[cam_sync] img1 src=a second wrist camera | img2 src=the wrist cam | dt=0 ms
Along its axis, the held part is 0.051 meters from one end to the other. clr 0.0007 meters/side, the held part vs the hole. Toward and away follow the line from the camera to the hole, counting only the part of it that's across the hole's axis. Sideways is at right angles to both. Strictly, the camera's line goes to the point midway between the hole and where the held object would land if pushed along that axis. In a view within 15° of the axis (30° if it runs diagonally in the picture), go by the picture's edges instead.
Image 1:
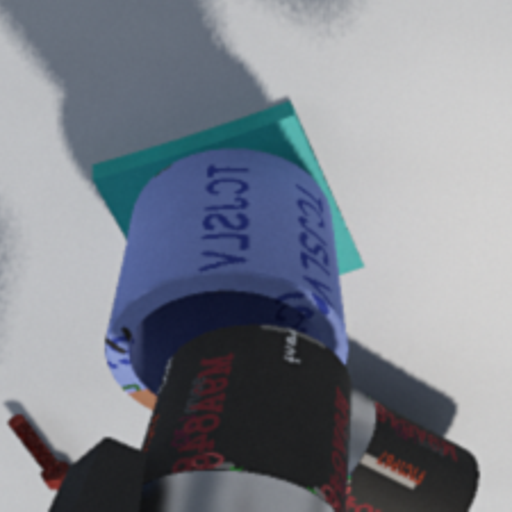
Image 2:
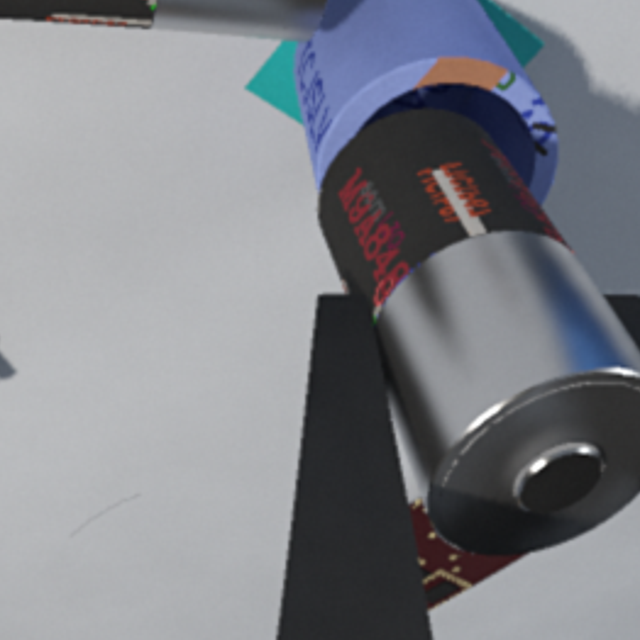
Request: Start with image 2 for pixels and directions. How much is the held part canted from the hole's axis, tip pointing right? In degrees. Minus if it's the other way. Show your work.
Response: Tip at [411, 194]
50 mm back along its center line: [556, 473]
If it were straight, that would be at [502, 486]
The difference has a component of 55.4 px right
At about 10.49 px/mm, that's 55.4 / 10.49 = 5.3 mm
Its rear end leans asin(5.3 / 50) = 6° that way, so its tip points left
So: -6
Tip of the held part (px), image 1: [257, 387]
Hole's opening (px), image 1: [225, 357]
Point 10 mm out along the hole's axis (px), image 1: [223, 405]
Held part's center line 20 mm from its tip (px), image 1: [238, 488]
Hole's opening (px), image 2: [440, 171]
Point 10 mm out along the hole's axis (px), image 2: [456, 212]
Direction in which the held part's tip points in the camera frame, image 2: [-0.10, -0.57, 0.82]
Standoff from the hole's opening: 4.6 mm
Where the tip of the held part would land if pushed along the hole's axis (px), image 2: [405, 176]
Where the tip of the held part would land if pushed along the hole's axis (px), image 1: [257, 366]
